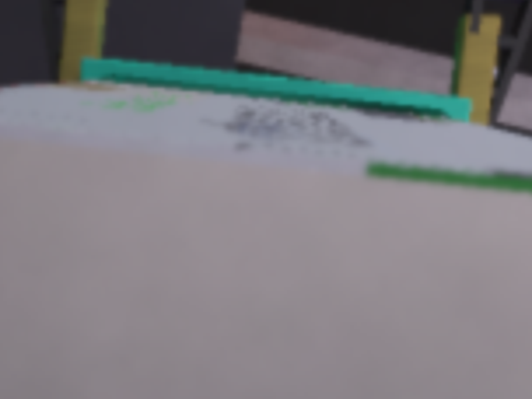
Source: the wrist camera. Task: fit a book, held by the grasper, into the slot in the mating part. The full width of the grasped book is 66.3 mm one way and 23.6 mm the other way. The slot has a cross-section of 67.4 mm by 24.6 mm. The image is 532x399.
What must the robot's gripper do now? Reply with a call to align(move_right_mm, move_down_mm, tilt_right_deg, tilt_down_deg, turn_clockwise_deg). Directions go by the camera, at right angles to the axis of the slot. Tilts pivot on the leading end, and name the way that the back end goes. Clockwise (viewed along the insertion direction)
align(0.2, -0.4, 0, 0, 0)

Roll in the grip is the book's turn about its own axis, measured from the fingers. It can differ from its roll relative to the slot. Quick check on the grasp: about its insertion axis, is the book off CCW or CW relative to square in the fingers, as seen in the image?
CW

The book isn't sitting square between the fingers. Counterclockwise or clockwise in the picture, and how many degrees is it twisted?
Clockwise, 9°
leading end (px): [267, 172]
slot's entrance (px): [267, 157]
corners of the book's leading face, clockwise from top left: [71, 78], [479, 121], [460, 264], [59, 222]
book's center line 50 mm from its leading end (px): [269, 207]
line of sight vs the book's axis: 5°
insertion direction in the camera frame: [0.02, -0.16, 0.99]
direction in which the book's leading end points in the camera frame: [0.02, -0.15, 0.99]

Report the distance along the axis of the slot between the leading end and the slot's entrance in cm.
Unclear when looking along the axis: roughly 2.30 to 4.60 cm. A side view would help.
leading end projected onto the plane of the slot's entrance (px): [267, 159]
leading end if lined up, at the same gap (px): [268, 170]
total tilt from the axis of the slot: 0°
